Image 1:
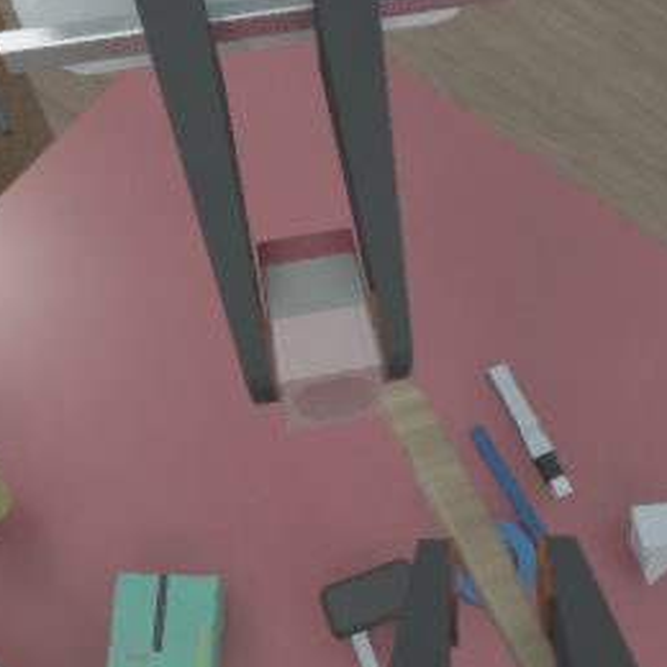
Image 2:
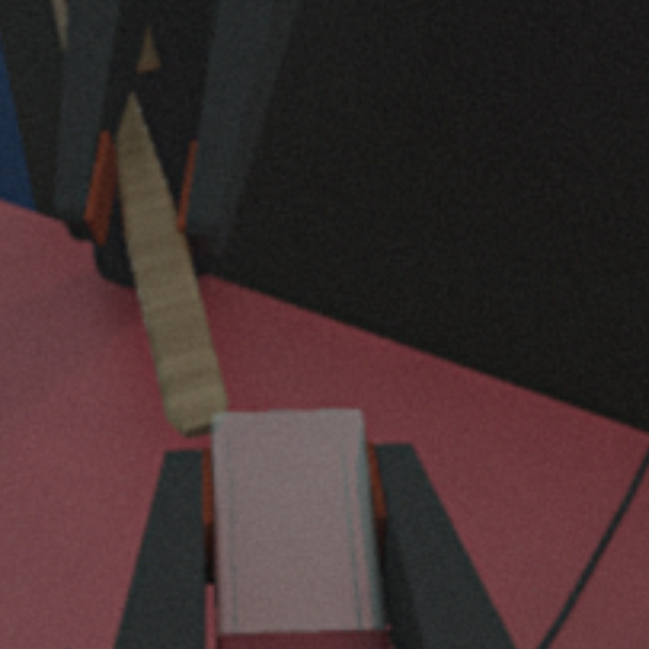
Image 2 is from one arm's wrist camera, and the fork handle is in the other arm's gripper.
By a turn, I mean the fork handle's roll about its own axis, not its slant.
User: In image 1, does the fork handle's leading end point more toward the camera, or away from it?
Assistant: Away
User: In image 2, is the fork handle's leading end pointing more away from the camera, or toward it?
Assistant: Toward
